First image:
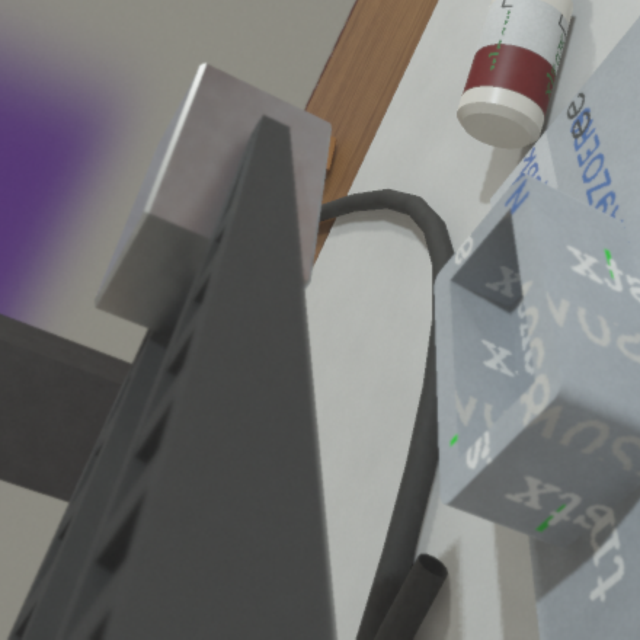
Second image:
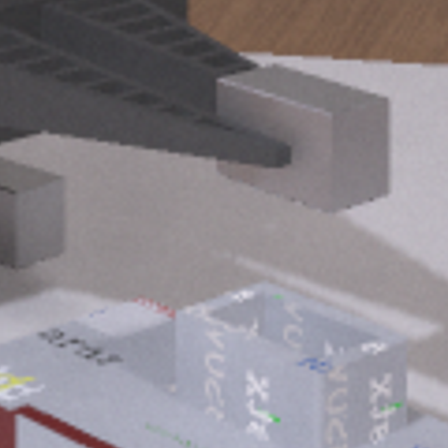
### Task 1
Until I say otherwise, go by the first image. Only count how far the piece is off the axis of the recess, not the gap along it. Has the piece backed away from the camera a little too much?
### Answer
Yes
